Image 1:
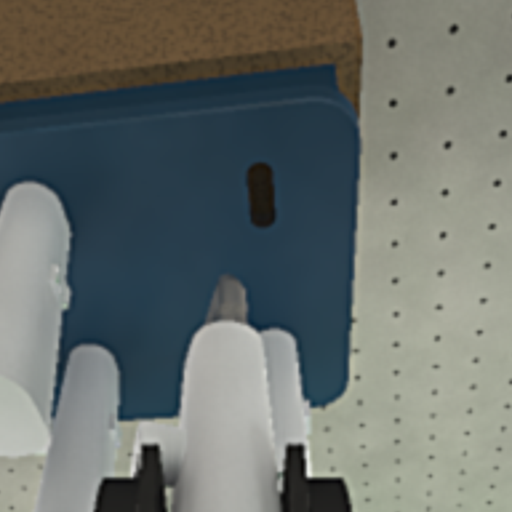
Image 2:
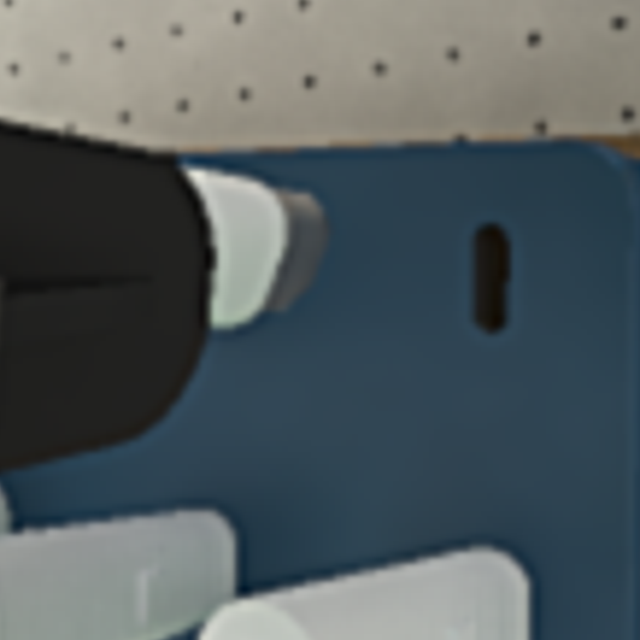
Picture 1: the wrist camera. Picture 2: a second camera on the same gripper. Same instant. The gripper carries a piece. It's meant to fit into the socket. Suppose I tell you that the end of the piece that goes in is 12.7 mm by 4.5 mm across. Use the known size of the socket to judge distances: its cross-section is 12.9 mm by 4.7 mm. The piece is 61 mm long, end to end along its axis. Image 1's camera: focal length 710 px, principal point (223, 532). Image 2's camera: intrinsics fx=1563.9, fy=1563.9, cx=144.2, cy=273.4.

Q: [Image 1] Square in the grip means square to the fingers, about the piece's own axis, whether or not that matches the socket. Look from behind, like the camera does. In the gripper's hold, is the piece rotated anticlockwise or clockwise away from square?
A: It's rotated clockwise by 15 degrees.
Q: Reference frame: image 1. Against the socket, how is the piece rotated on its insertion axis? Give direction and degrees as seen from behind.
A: Clockwise 22°
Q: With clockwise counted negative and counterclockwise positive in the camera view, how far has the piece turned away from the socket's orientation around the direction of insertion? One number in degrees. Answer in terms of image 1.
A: -22°
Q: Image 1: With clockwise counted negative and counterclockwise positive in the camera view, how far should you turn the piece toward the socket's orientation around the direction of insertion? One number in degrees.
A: +22°
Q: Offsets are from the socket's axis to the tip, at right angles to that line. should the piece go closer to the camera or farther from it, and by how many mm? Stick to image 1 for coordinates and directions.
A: farther from the camera, 2.6 mm
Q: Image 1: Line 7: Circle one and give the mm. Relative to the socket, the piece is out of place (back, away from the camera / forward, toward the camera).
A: Forward, toward the camera, 2.6 mm
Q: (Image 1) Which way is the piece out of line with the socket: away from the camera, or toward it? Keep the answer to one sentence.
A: It is out of line toward the camera.
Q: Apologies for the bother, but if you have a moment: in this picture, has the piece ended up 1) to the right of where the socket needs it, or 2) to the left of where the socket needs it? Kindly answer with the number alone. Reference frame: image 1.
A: 2
